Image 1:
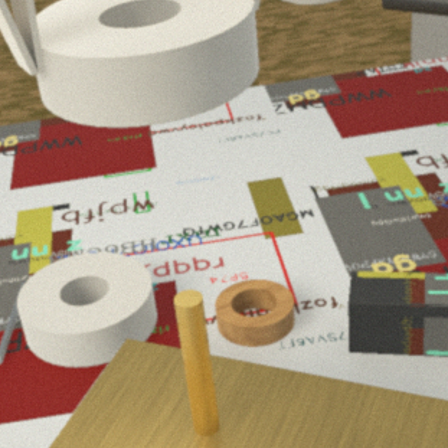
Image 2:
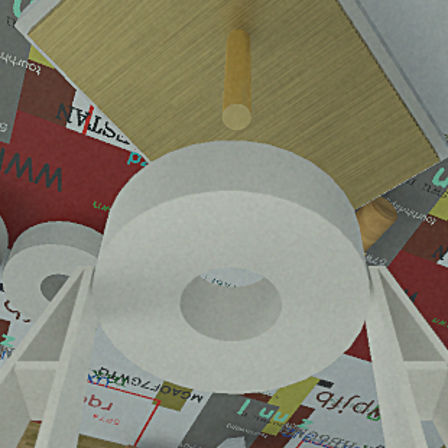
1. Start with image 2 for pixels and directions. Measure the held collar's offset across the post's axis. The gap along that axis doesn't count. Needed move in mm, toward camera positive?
-4.0 mm
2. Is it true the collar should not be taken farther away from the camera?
No
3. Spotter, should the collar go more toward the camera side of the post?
No
